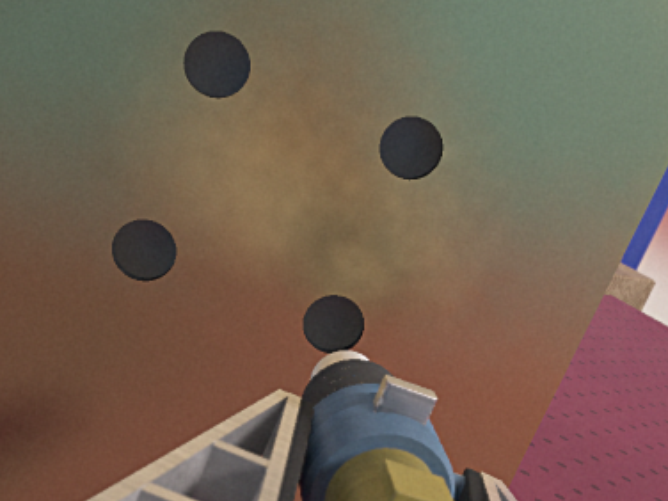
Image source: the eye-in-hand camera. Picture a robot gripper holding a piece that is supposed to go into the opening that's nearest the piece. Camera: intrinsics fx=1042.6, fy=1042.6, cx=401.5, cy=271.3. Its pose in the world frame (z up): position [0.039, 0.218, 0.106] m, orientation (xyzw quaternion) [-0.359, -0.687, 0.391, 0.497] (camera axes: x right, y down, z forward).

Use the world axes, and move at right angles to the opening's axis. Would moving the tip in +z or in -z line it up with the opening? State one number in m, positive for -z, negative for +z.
-0.001
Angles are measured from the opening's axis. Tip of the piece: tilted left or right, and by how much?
Left by 5°
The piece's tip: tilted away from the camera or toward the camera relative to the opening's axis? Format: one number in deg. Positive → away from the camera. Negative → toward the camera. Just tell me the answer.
-3
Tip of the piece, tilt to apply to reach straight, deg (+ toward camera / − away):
-3°
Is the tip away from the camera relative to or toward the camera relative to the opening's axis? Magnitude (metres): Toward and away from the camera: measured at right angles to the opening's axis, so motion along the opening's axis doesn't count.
away, 0.001 m
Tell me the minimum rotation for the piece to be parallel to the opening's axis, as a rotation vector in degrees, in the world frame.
[0, 0, -6]
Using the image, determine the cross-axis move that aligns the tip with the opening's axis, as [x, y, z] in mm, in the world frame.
[0.5, -1.3, 0.9]
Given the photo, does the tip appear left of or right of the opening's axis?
right
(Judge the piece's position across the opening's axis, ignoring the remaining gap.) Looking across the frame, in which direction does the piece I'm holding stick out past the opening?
To the right.
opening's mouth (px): x=333, y=324
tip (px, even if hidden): x=343, y=380
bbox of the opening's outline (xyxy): [302, 295, 364, 353]
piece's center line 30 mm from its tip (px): x=374, y=479
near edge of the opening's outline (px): x=331, y=295
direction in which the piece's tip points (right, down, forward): [-0.18, -0.29, 0.94]
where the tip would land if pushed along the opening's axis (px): x=339, y=332
